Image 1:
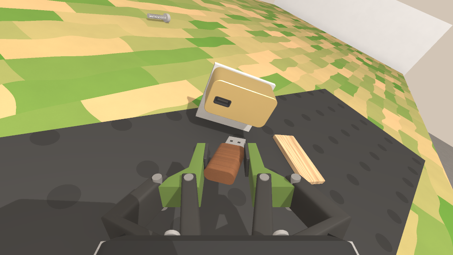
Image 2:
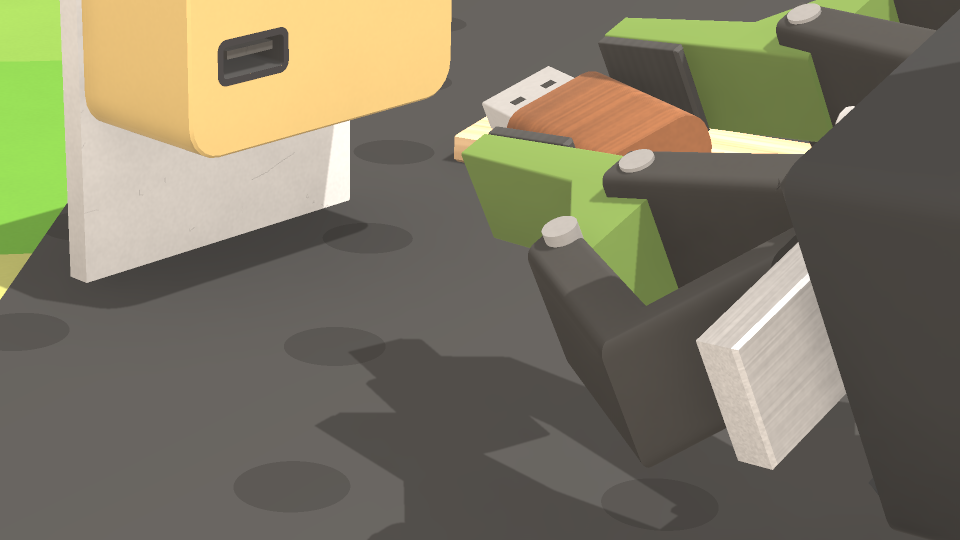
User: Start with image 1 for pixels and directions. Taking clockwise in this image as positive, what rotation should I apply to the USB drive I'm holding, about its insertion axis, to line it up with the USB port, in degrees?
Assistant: +21°
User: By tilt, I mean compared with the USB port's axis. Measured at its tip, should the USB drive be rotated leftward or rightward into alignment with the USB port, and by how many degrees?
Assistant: Leftward, 18°
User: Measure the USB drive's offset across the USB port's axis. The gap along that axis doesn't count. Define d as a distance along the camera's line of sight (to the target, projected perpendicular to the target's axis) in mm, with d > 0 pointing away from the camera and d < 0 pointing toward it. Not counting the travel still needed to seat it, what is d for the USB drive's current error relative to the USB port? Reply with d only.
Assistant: 3
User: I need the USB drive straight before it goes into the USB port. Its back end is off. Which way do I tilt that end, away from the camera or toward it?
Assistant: Away from the camera.
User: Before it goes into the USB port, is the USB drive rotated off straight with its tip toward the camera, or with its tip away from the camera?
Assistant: It's rotated with its tip away from the camera.
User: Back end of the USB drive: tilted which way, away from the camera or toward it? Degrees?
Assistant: Toward the camera, 11°
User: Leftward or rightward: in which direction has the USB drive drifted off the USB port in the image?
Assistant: Rightward
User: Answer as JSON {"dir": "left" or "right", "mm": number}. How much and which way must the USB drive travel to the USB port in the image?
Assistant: {"dir": "left", "mm": 10}
